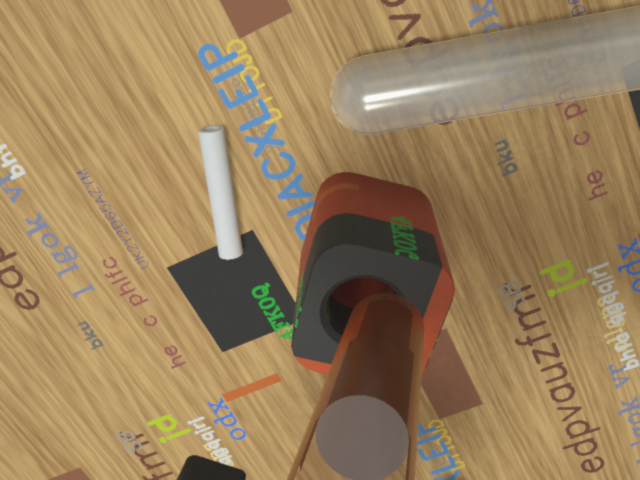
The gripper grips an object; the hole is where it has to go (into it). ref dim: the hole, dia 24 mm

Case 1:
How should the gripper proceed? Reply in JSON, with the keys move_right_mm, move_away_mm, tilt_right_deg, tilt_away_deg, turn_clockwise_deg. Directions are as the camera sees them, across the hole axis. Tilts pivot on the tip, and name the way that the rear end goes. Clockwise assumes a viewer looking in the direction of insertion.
{"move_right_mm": -6.4, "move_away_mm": 1.2, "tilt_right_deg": 7, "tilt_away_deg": 15, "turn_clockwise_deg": 0}
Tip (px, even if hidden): [386, 328]
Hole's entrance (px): [363, 313]
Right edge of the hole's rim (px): [402, 310]
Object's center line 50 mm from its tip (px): [370, 400]
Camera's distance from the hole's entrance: 22.3 cm
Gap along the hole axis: 10.8 mm
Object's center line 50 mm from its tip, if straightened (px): [398, 446]
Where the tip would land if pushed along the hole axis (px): [384, 309]
